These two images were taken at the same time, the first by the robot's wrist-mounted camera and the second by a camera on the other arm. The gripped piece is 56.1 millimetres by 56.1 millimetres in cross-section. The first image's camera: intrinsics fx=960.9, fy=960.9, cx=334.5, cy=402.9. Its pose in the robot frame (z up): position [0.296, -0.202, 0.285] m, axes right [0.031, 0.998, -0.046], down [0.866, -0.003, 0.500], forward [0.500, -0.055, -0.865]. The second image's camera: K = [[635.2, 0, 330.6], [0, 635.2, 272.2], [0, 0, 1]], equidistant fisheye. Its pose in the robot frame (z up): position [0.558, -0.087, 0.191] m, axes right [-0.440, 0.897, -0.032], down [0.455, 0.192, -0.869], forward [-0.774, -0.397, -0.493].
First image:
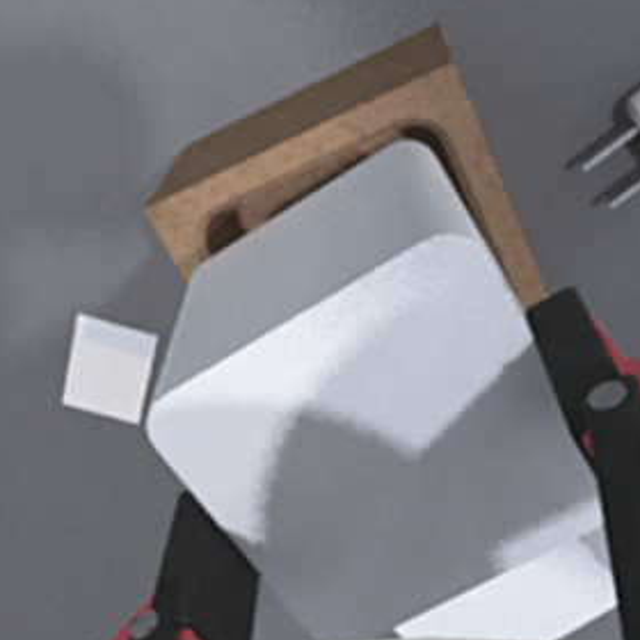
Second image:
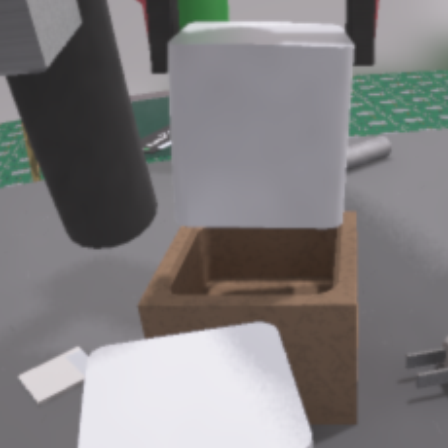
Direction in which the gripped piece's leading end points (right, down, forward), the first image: [-0.03, -0.46, 0.89]
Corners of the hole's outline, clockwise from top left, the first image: (191, 226), (430, 115), (527, 342), (306, 428)
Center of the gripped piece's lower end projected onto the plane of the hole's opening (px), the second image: (265, 249)
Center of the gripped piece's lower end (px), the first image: (367, 317)
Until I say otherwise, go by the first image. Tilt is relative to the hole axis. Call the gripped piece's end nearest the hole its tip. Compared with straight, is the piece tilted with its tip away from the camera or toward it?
It's tilted with its tip away from the camera.
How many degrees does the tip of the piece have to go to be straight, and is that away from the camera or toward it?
3°, toward the camera
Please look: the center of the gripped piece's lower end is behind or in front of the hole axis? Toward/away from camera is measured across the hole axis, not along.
In front
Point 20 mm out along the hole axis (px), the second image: (253, 203)
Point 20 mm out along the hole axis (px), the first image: (361, 323)
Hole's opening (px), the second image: (258, 251)
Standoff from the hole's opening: 22.5 mm
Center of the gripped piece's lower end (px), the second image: (260, 194)
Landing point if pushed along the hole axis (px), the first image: (369, 275)
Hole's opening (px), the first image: (363, 286)
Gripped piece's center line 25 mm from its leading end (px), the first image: (375, 369)
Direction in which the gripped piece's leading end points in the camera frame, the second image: [-0.05, 0.87, 0.49]
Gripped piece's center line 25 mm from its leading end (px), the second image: (261, 128)
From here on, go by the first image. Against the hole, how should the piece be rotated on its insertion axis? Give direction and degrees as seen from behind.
Clockwise 6°
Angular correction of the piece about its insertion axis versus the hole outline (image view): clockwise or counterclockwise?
clockwise
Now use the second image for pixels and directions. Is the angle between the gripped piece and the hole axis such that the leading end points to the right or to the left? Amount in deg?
5 deg left
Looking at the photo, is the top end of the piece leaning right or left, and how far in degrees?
Right, 5°
